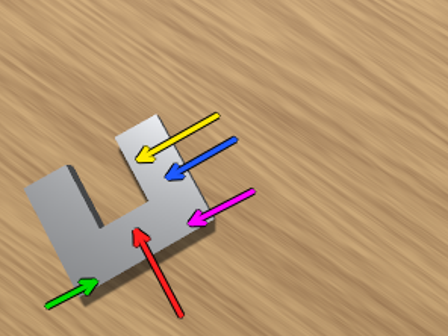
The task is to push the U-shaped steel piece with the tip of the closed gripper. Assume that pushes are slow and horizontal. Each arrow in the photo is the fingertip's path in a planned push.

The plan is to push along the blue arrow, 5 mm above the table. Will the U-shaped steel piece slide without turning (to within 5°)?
Yes.
